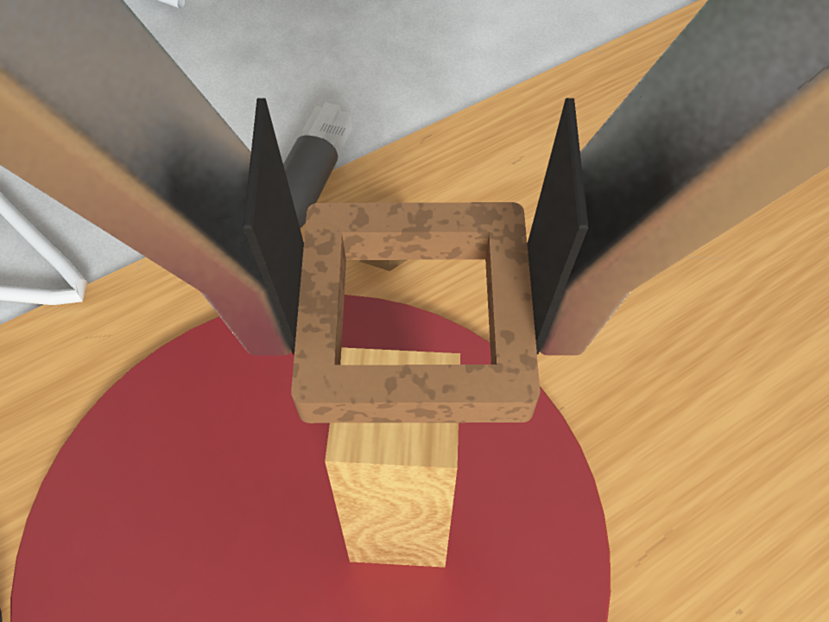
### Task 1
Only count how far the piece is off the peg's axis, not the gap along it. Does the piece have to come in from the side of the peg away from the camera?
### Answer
Yes
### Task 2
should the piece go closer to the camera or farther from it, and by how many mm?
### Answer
closer to the camera, 4.1 mm
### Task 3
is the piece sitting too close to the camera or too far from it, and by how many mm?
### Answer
too far from the camera, 4.1 mm
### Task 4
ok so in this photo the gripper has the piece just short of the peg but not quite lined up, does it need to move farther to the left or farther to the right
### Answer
farther to the left
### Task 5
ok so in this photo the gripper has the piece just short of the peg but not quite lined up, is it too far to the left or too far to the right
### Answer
too far to the right
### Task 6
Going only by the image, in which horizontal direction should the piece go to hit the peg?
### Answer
Leftward
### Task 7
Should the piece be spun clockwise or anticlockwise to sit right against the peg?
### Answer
clockwise
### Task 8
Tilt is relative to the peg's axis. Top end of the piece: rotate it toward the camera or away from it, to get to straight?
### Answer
Away
